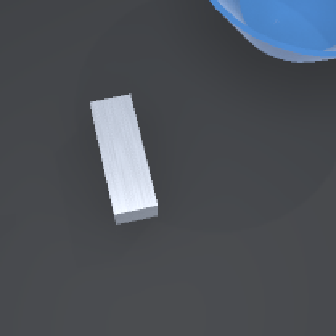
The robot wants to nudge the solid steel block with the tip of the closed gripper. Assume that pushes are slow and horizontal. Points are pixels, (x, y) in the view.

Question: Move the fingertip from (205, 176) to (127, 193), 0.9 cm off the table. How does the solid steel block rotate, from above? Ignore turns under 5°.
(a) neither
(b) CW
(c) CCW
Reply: b
